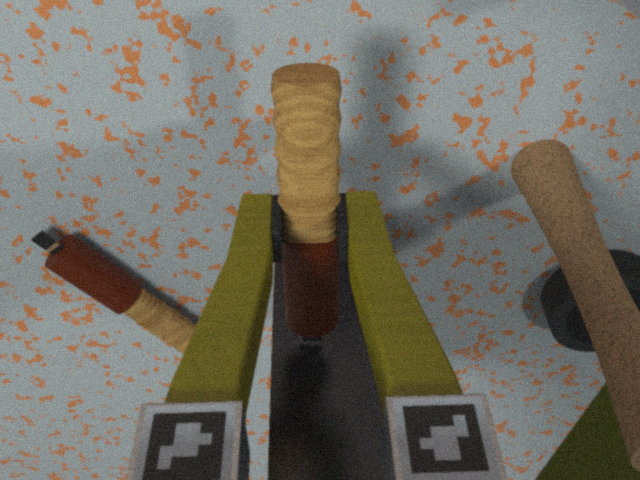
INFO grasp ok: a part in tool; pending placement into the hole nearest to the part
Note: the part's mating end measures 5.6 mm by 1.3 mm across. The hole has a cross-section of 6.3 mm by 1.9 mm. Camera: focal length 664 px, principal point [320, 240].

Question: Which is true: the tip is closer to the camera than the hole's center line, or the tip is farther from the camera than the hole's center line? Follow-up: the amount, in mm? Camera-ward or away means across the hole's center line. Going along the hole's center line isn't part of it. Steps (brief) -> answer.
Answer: Tip at [312, 339], hole at [310, 347]
Gap along the axis ≈ 2.3 mm
Pushed straight in, it lands at [312, 344]
Its miss has a component of 3.3 px farther from the camera
Scale that way ≈ 2.73 px/mm
Offset = 3.3 / 2.73 = 1.2 mm
Answer: 1.2 mm farther
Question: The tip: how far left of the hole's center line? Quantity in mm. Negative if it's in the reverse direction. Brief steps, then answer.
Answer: Tip at [312, 339], hole at [310, 347]
Gap along the axis ≈ 2.3 mm
Pushed straight in, it lands at [312, 344]
Its miss has a component of 1.0 px right
Scale that way ≈ 3.45 px/mm
Offset = 1.0 / 3.45 = 0.3 mm
Answer: -0.3
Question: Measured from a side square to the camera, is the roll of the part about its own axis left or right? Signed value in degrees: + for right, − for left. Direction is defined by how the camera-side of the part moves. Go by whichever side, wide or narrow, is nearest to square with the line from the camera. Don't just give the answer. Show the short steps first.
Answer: Across its tip, its midline runs from [303, 339] to [322, 338]
Square to the camera, that would run from [303, 339] to [322, 338]
So it's rolled about 0°
Answer: 0
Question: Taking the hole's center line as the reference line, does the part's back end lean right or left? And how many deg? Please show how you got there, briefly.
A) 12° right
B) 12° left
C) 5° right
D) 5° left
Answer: Tip at [312, 339]
50 mm back along its center line: [309, 204]
If it were straight, that would be at [326, 205]
The difference has a component of 16.9 px left
At about 4.22 px/mm, that's 16.9 / 4.22 = 4.0 mm
Its back end leans asin(4.0 / 50) = 5° that way, so its tip points right
Answer: D
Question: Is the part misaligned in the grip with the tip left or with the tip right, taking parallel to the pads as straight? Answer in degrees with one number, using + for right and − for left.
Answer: 0
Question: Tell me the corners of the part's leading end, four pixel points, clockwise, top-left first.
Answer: [302, 337], [322, 337], [322, 340], [303, 341]
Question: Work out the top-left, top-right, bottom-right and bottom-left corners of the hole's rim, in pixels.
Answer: [300, 344], [321, 345], [321, 350], [300, 349]
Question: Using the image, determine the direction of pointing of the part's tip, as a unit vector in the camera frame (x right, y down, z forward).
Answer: [0.01, 0.74, 0.67]
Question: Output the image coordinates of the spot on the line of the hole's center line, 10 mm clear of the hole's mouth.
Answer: [313, 324]
